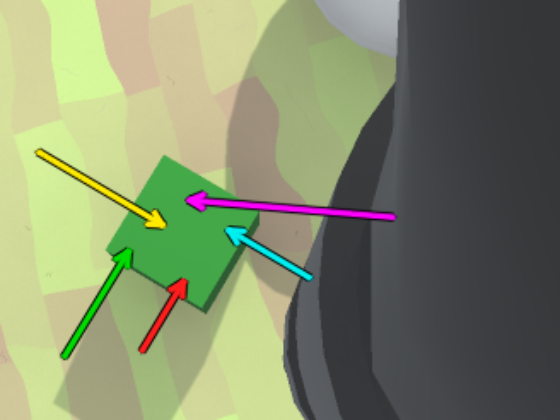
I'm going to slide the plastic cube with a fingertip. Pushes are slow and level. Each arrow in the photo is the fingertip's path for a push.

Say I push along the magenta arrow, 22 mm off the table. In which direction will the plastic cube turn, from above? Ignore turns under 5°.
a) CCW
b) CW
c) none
a
